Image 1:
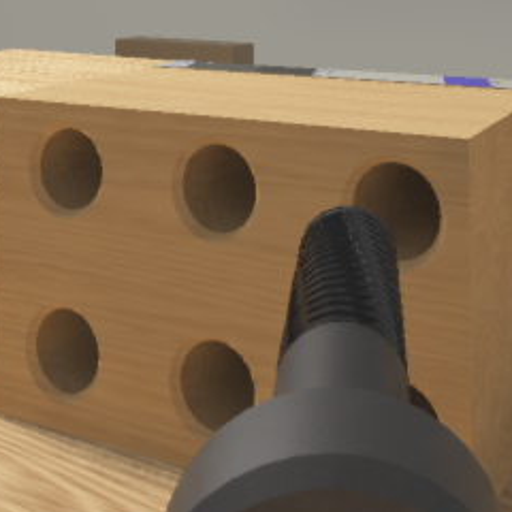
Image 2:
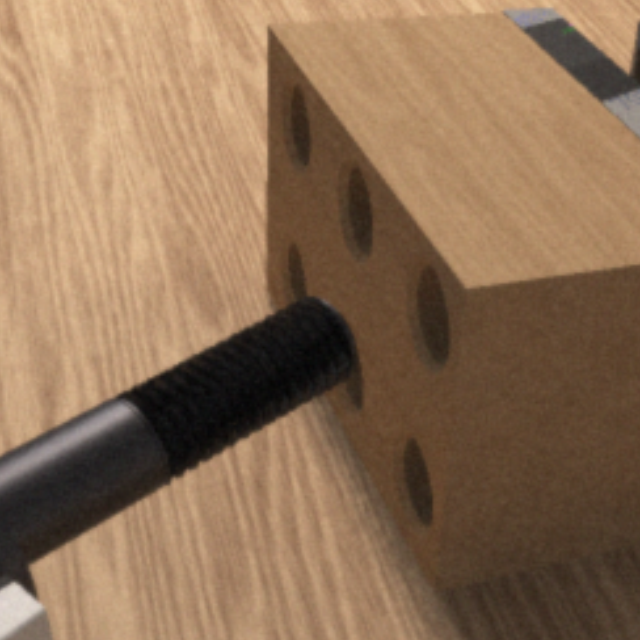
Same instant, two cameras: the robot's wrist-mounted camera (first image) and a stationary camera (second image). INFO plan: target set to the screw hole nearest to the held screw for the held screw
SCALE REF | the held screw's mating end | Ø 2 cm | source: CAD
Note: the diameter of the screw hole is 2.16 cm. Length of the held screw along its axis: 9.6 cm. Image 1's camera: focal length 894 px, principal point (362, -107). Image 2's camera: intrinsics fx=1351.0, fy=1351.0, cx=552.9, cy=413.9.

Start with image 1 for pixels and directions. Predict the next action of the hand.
Swing the held screw's back end 24.6 deg left and 3.7 deg toward the top of the picture, pivoting on its tip. Move the held screw 2 mm toward the top of the picture. Then slide it straight in.
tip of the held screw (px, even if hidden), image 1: (347, 252)
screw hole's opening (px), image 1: (392, 213)
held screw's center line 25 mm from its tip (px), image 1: (345, 311)
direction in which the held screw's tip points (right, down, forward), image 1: [0.00, 0.00, 1.00]
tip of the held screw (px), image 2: (328, 337)
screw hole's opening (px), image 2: (426, 315)
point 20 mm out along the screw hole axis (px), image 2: (338, 329)
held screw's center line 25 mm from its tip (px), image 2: (235, 388)
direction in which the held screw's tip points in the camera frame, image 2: [0.64, -0.45, 0.63]
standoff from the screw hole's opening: 22 mm
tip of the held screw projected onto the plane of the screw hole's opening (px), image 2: (425, 322)
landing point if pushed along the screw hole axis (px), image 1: (390, 222)
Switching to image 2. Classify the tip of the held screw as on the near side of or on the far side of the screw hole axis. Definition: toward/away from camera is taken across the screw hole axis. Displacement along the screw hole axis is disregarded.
far side
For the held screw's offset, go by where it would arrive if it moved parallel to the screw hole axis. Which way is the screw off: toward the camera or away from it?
Away from the camera, 2 mm.
